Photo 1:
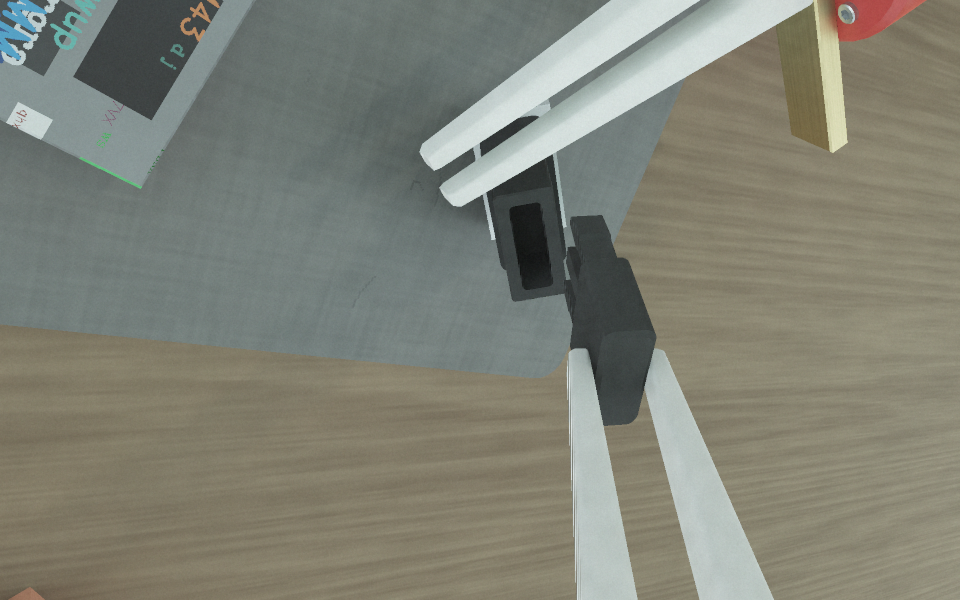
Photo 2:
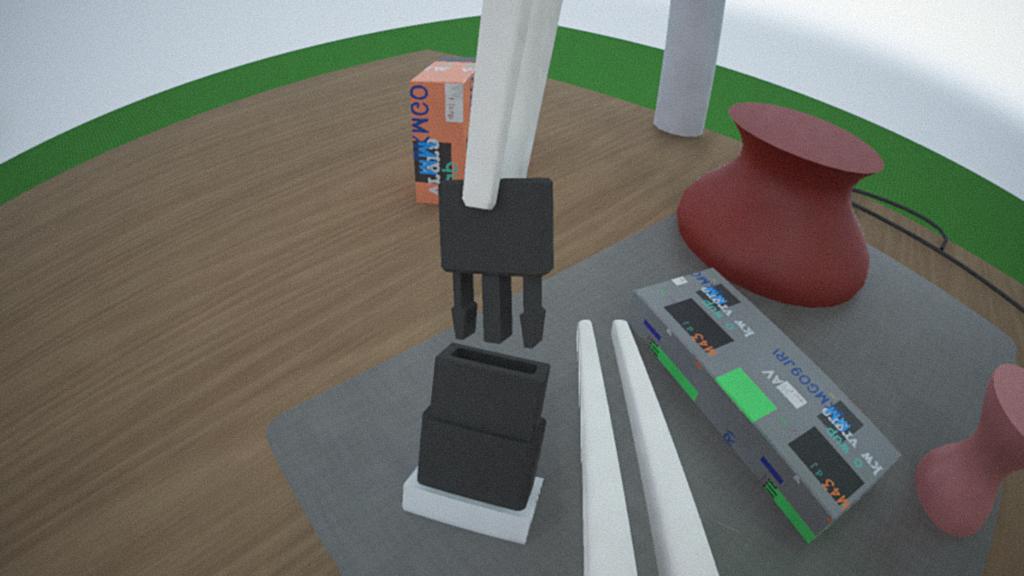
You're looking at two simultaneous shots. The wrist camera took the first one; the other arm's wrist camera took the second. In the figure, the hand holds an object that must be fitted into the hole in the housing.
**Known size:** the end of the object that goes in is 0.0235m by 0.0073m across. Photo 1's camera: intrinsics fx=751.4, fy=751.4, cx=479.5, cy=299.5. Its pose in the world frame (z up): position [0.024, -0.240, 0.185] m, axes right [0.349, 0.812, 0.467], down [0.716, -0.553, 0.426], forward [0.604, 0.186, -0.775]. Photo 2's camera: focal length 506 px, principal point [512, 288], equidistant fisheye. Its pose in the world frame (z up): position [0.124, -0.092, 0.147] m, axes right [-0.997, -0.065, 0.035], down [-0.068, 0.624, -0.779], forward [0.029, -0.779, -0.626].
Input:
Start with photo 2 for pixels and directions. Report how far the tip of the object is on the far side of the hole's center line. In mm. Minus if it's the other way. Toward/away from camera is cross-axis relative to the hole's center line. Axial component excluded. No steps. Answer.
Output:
-11.5

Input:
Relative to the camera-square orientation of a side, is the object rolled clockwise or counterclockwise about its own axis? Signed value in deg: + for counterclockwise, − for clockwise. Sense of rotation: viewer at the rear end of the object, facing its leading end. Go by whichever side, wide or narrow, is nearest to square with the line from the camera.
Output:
-25

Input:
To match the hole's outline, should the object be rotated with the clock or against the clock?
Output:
against

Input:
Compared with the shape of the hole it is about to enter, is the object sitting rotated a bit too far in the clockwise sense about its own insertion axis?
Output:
Yes

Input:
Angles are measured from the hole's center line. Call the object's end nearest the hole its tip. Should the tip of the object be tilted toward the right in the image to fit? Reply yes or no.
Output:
no

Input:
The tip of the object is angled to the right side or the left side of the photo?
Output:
It is angled to the right side.
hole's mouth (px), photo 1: [531, 247]
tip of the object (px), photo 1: [581, 252]
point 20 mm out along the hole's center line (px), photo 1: [539, 292]
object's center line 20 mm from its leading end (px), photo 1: [600, 312]
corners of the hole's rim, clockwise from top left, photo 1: [507, 207], [541, 201], [554, 285], [523, 290]
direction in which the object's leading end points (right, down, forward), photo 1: [-0.09, -0.68, 0.73]
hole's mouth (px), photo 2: [494, 360]
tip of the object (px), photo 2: [498, 339]
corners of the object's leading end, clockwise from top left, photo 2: [455, 339], [468, 331], [542, 339], [532, 348]
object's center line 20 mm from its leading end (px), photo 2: [496, 261]
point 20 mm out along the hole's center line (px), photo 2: [504, 291]
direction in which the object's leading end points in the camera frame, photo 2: [0.02, 0.98, 0.22]
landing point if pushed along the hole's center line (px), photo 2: [492, 376]
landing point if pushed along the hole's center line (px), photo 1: [575, 231]

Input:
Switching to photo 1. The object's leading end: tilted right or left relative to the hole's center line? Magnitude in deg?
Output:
1 deg left
